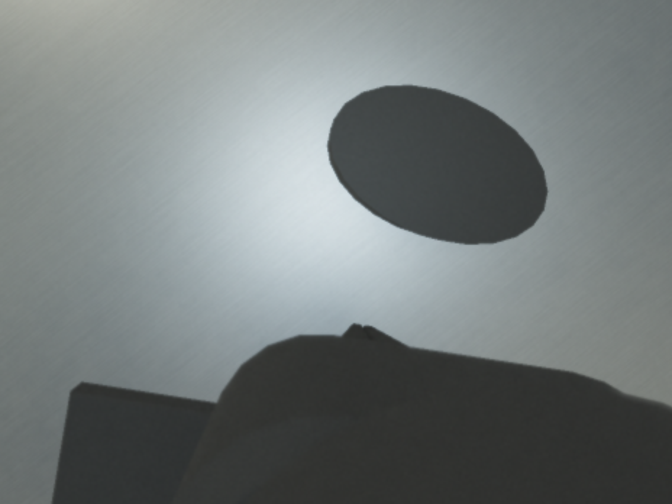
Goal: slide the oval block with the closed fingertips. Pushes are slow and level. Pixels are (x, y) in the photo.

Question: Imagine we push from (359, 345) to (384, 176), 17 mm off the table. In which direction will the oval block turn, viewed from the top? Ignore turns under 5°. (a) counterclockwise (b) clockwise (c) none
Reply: b
